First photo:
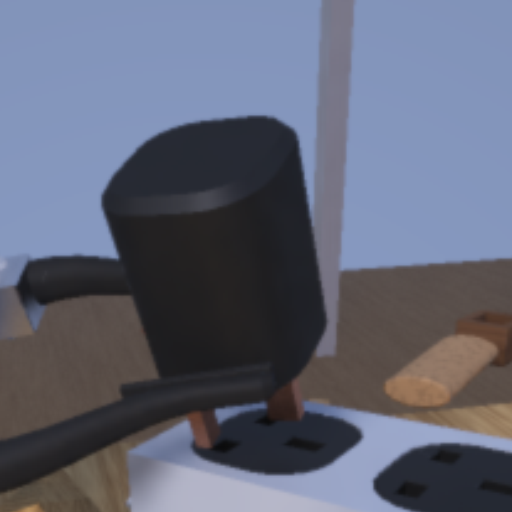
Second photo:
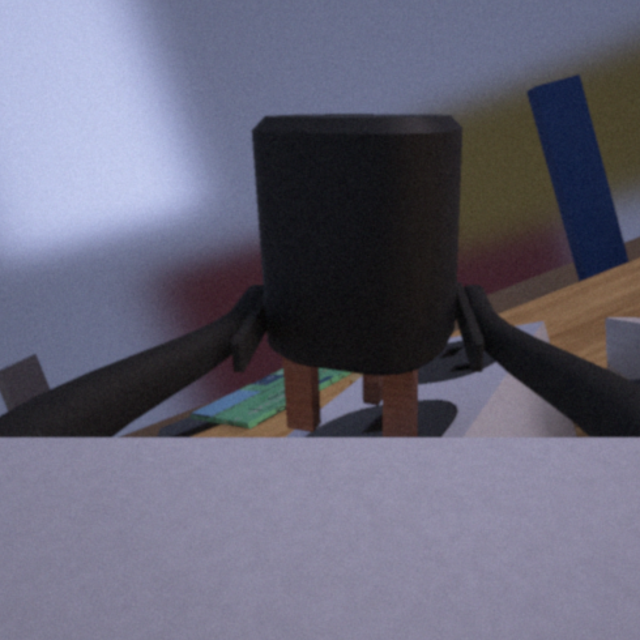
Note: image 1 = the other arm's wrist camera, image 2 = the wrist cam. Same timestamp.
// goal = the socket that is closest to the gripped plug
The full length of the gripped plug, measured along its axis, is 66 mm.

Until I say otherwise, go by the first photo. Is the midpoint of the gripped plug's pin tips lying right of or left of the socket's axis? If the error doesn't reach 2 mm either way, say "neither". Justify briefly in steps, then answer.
Tip at (259, 415), socket at (277, 438)
Gap along the axis ≈ 7.3 mm
Pushed straight in, it lands at (259, 442)
Its miss has a component of 18.6 px left
Scale that way ≈ 3.88 px/mm
Offset = 18.6 / 3.88 = 4.8 mm
Answer: Left

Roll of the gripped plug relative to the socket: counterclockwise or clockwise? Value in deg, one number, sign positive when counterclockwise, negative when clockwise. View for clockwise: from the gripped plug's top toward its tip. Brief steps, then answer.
Across its tip, its midline runs from (218, 412) to (302, 417)
Matched to the socket, that would run from (221, 408) to (299, 422)
So it's rolled about 9° counterclockwise
Answer: 9

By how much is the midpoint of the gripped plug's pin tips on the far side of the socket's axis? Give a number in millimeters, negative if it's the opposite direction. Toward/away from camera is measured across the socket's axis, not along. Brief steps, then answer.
The first photo: tip at (259, 415), socket at (277, 438)
The second photo: tip at (365, 413), socket at (365, 437)
Let g be the gap along the axis, d the offset away from the first photo's camera, and s the offset to the right in the first photo
s ≈ -4.8 mm
In the first photo it looks 5.8 mm out along the axis: 0.93 g + 0.37 d = 5.8
In the second photo it looks 1.8 mm across the axis (right is positive): -0.99 d + 0.13 s = 1.8
Solving: g = 7.2 mm, d = -2.4 mm
Answer: -2.4

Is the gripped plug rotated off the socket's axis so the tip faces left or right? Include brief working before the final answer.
Tip at (259, 415)
50 mm back along its center line: (213, 228)
If it were straight, that would be at (261, 202)
The difference has a component of 45.5 px left
At about 4.6 px/mm, that's 45.5 / 4.6 = 9.9 mm
Its top leans asin(9.9 / 50) = 11° that way, so its tip points right
Answer: Right

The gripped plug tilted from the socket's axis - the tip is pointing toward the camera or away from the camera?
Away

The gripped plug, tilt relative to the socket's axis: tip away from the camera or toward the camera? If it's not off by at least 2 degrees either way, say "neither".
Away
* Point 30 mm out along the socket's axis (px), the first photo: (280, 322)
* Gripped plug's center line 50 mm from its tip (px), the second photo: (362, 195)
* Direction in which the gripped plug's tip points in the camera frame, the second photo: [0.00, 0.95, 0.31]
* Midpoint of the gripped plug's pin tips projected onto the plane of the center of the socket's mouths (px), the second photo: (375, 441)
